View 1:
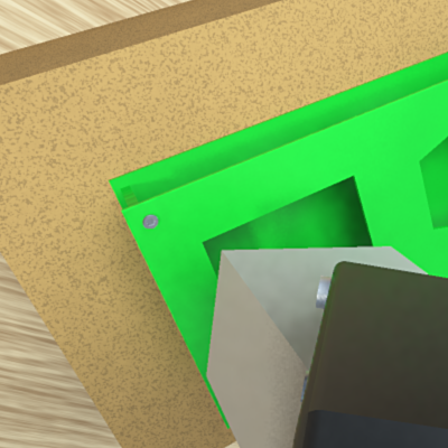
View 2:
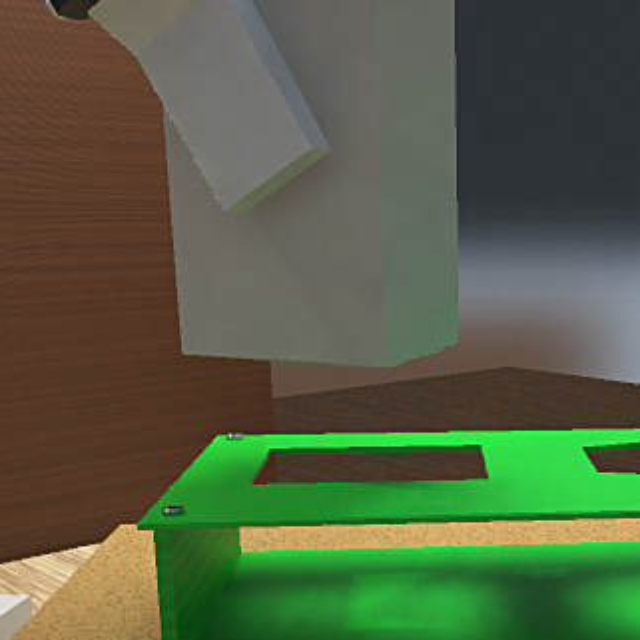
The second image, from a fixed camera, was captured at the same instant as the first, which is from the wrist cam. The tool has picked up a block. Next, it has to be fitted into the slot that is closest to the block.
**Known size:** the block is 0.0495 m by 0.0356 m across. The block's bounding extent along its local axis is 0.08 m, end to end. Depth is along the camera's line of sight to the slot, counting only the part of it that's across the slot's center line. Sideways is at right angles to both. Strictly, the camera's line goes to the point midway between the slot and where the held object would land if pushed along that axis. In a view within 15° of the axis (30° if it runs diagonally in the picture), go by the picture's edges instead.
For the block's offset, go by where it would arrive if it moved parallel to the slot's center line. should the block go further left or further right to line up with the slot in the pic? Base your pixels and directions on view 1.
further right

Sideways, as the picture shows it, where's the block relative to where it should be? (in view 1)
Too far left

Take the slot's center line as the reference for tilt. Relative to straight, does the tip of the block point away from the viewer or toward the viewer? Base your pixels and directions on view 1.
toward

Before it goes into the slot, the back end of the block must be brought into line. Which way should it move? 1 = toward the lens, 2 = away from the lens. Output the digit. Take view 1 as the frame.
1

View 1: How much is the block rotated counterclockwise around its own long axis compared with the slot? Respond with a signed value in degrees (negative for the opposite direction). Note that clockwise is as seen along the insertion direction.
-26

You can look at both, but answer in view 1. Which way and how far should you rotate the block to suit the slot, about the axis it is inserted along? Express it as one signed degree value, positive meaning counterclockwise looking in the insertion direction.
+26°

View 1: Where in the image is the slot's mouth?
(299, 257)

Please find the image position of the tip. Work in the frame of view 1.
(302, 307)

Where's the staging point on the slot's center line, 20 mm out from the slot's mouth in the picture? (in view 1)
(325, 282)

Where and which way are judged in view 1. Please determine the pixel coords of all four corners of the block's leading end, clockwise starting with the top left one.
(222, 251), (388, 247), (366, 352), (207, 373)

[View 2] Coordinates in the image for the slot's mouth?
(373, 463)

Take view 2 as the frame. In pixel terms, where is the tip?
(324, 349)

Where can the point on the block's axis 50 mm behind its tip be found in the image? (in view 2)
(314, 114)

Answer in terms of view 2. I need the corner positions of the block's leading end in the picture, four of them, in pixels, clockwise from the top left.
(184, 354), (274, 333), (456, 344), (385, 369)

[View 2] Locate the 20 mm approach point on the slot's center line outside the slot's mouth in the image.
(370, 376)

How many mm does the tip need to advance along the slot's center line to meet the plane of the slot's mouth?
26 mm

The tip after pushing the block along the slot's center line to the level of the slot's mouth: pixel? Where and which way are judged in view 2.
(329, 463)

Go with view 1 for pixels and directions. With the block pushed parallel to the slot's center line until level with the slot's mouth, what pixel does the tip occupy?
(270, 270)

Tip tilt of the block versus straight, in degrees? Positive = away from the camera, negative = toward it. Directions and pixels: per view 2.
+2°
